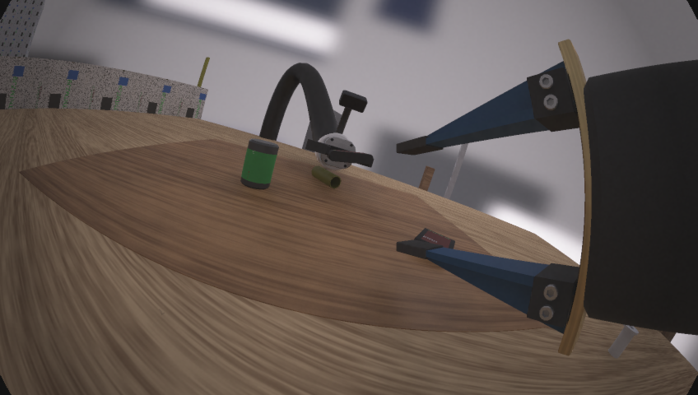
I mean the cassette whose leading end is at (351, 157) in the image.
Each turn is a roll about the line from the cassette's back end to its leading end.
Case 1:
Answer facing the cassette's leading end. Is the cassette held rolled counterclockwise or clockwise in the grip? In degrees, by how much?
Counterclockwise, 11°

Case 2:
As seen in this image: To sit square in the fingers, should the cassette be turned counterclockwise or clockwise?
Clockwise

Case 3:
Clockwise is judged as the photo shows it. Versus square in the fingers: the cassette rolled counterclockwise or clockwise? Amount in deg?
Counterclockwise, 11°

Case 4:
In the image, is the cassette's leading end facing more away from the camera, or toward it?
Toward
